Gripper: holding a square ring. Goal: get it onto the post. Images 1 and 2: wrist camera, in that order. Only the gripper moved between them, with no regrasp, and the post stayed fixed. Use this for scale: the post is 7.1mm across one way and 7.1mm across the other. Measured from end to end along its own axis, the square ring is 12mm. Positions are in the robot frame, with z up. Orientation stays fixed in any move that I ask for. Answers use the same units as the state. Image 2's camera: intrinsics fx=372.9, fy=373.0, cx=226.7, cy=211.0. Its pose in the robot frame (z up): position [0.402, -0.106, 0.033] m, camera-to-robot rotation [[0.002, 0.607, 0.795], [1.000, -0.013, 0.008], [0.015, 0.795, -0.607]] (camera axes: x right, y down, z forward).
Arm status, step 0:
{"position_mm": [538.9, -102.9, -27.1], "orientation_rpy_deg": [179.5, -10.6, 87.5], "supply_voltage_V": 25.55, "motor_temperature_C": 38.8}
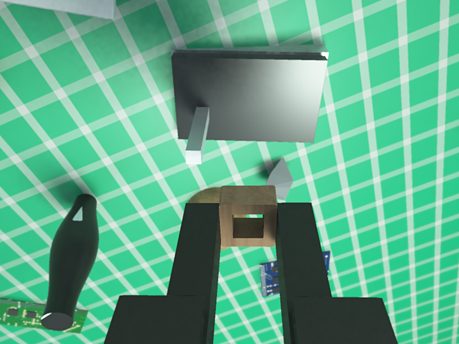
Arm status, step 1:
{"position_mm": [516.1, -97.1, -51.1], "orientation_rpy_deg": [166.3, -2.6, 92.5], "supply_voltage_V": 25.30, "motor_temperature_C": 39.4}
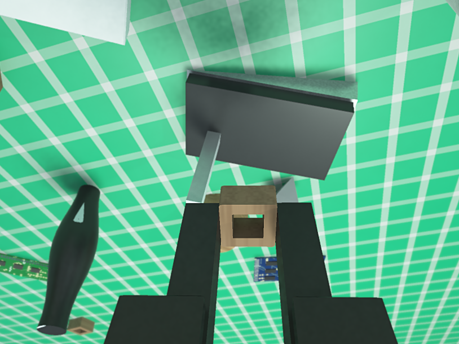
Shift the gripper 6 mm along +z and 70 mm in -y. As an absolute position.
[516.1, -167.1, -45.1]
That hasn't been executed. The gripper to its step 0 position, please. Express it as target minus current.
[22.8, -5.8, 24.0]
